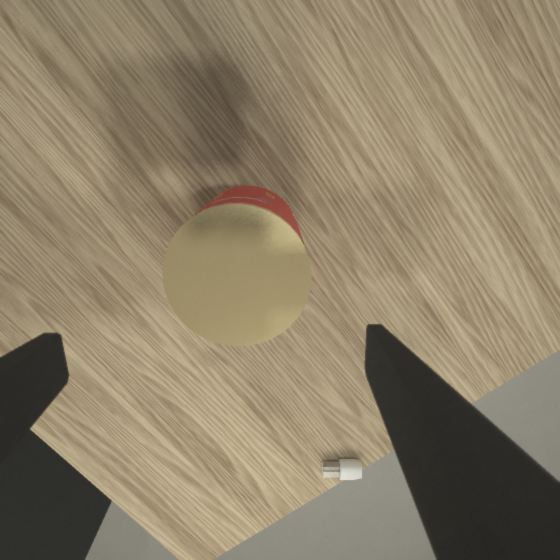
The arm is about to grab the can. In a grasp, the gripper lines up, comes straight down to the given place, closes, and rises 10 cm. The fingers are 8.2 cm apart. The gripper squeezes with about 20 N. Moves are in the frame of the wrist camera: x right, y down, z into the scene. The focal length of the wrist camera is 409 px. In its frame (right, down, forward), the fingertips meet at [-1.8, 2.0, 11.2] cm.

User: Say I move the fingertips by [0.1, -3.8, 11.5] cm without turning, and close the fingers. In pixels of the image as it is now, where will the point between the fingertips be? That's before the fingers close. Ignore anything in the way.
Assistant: [249, 246]

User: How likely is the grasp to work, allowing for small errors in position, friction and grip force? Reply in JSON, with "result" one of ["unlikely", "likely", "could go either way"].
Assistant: {"result": "could go either way"}
